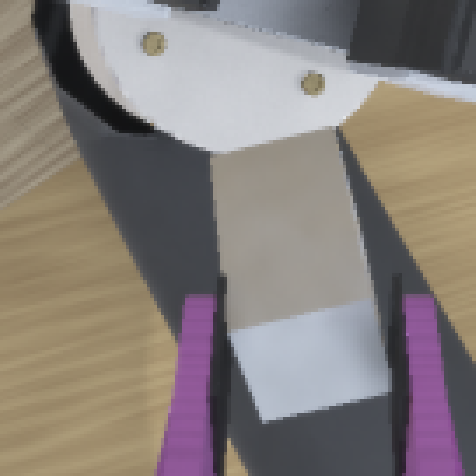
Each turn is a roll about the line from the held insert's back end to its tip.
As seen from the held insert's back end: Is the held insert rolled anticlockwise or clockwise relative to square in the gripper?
Anticlockwise
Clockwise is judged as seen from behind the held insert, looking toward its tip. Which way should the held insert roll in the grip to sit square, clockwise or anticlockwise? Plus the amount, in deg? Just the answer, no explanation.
12 deg clockwise
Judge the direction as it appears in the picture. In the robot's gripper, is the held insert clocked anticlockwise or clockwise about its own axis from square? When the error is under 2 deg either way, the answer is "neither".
Anticlockwise
